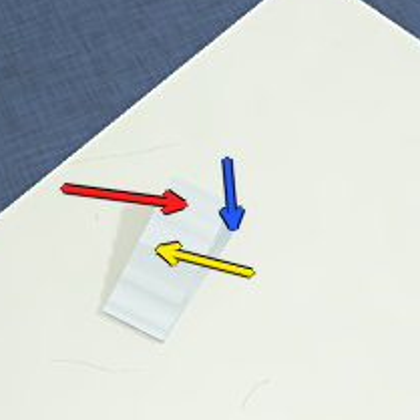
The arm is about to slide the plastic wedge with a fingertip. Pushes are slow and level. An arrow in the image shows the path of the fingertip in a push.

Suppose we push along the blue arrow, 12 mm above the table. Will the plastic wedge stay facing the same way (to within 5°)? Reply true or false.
false
